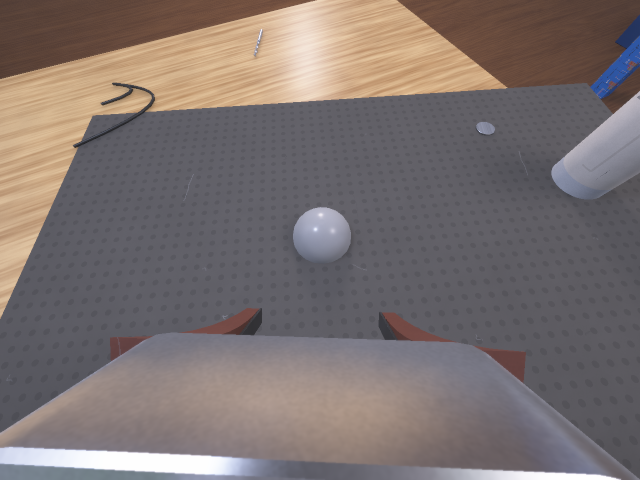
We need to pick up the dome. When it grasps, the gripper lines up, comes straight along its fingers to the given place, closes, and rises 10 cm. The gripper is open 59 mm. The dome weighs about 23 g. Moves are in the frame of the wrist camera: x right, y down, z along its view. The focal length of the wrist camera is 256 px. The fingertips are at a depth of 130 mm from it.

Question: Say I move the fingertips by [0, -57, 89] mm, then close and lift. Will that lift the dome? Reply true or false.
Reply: false
